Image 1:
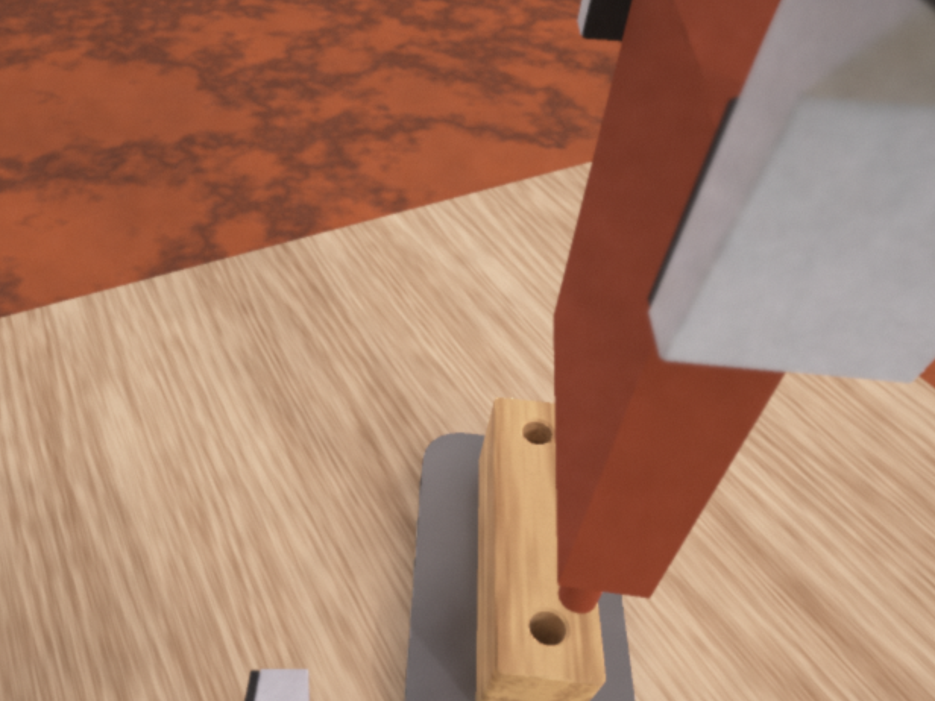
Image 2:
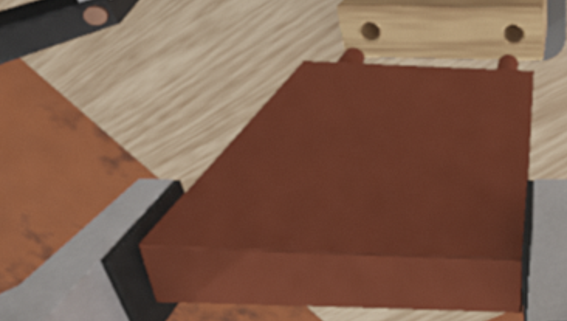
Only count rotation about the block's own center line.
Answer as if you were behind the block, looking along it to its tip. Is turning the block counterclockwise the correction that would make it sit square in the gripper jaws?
Yes
